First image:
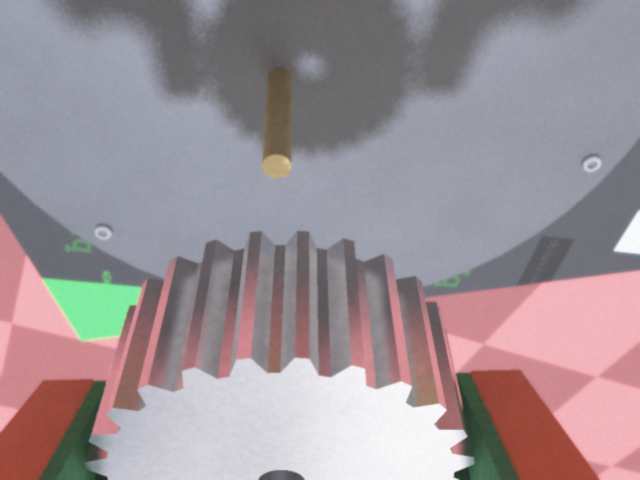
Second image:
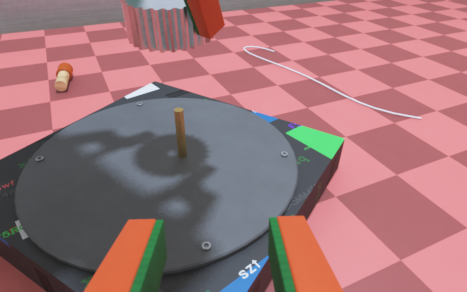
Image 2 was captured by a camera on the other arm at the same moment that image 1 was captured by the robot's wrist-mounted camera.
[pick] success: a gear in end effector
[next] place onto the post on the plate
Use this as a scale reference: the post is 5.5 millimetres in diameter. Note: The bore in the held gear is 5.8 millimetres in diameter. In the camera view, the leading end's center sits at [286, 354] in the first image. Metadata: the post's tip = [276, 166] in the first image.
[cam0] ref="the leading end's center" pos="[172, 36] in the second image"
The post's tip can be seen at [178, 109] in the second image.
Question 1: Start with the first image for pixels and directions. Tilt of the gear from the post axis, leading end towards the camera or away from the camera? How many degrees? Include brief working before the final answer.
Leading end at [286, 354]
10 mm back along its center line: [284, 414]
If it were straight, that would be at [285, 416]
The difference has a component of 1.9 px towards the camera
At about 4.3 px/mm, that's 1.9 / 4.3 = 0.4 mm
Its tail end leans asin(0.4 / 10) = 2° that way, so its leading end points away from the camera
So: Away, 2 deg

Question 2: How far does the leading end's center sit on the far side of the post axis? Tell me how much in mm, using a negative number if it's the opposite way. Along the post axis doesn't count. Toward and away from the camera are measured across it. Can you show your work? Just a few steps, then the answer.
The first image: leading end at [286, 354], post at [276, 166]
The second image: leading end at [172, 36], post at [178, 109]
Let g be the gap along the axis, d the offset away from the first image's camera, and s the offset to the right in the first image
s ≈ 2.3 mm
In the first image it looks 26.5 mm out along the axis: 0.59 g + 0.81 d - 0.01 s = 26.5
In the second image it looks 39.1 mm out along the axis: 0.88 g + 0.28 d + 0.38 s = 39.1
Solving: g = 43.0 mm, d = 1.4 mm
So: 1.4
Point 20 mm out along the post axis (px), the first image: [273, 237]
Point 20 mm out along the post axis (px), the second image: [175, 78]
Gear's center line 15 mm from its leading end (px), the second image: [168, 6]
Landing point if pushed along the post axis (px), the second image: [178, 107]
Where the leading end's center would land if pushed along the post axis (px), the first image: [288, 174]
